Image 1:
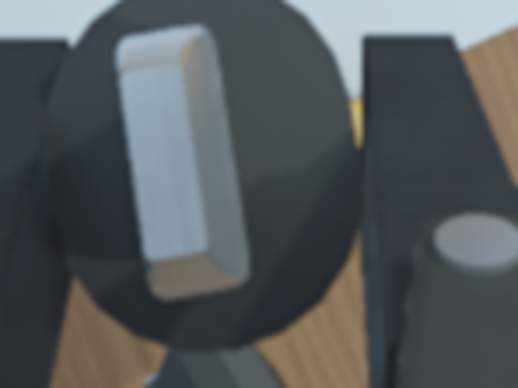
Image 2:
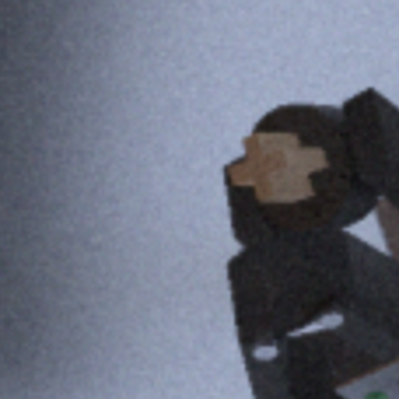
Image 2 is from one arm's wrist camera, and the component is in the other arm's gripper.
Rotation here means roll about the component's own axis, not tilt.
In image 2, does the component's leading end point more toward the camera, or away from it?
Toward
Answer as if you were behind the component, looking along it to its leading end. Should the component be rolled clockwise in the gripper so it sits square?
Yes
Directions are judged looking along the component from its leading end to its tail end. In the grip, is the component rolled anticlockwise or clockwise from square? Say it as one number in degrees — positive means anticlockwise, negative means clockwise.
-9
